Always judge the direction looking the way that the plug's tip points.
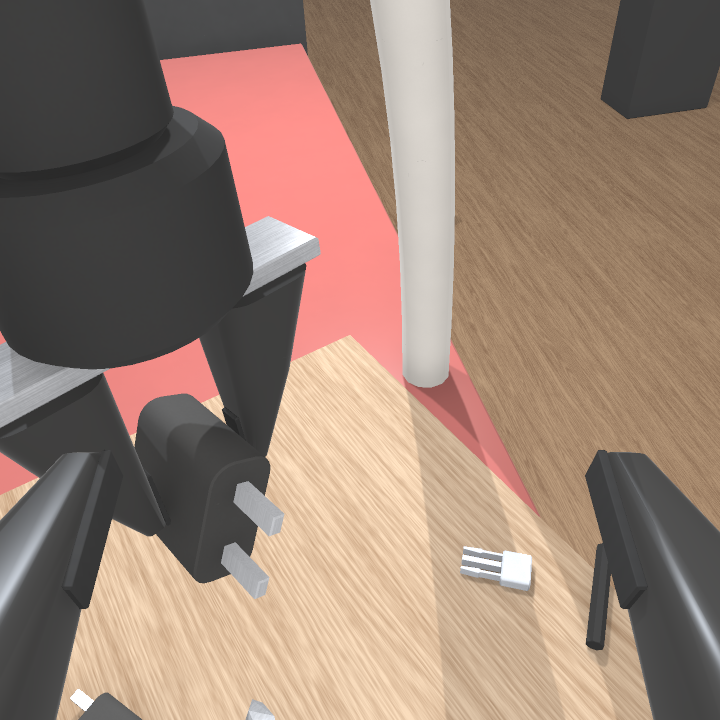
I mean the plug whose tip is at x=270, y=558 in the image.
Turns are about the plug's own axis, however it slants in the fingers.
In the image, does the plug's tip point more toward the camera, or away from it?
Toward

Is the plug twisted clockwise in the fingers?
No

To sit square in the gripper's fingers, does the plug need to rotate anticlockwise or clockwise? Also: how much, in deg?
Clockwise, 27°
